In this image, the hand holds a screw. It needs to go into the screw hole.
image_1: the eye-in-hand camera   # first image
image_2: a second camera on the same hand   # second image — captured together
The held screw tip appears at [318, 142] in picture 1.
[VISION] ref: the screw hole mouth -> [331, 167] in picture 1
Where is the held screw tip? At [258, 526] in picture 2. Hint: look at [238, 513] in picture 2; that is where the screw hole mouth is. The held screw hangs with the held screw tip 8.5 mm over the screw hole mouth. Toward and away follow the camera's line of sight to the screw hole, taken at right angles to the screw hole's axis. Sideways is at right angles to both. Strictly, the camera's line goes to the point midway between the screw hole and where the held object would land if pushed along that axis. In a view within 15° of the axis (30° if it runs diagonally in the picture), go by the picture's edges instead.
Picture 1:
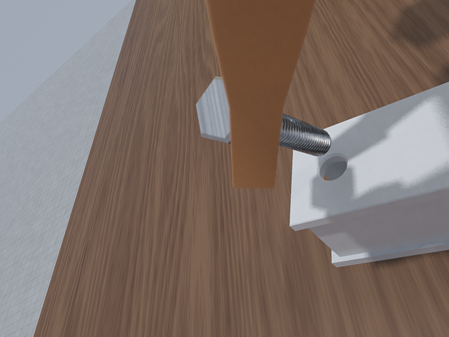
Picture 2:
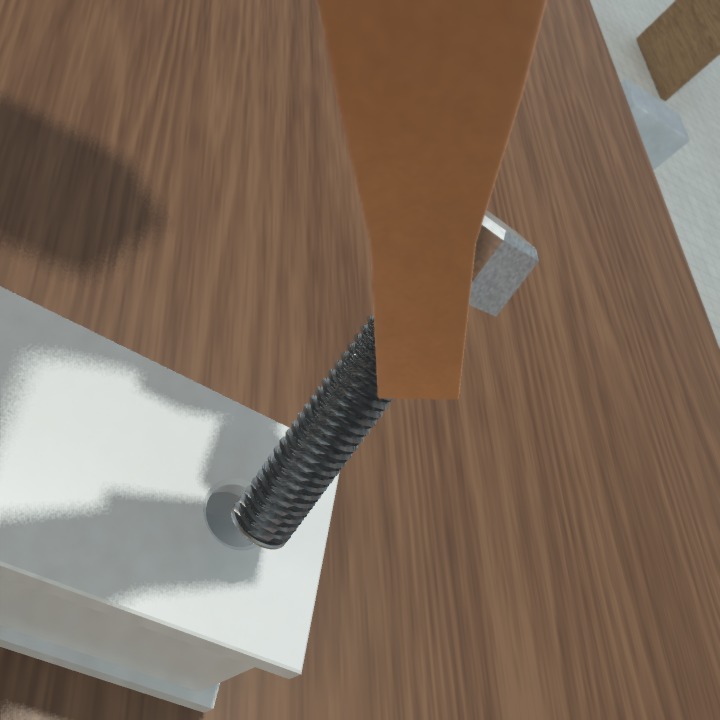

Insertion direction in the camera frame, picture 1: [0.62, 0.54, 0.57]
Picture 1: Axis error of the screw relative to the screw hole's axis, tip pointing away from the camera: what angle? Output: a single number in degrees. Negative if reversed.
25.3
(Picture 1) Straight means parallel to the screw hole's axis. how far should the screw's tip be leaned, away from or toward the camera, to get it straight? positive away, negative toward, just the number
-25.3°
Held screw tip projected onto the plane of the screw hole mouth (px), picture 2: [233, 544]
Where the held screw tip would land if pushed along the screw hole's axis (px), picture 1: [330, 156]
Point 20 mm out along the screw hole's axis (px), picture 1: [304, 134]
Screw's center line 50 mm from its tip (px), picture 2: [456, 255]
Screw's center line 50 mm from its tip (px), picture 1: [235, 113]
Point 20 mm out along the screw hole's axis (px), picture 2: [299, 466]
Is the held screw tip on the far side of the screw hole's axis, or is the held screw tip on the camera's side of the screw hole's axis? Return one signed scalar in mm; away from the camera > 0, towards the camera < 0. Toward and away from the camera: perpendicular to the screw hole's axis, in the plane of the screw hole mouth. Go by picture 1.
5
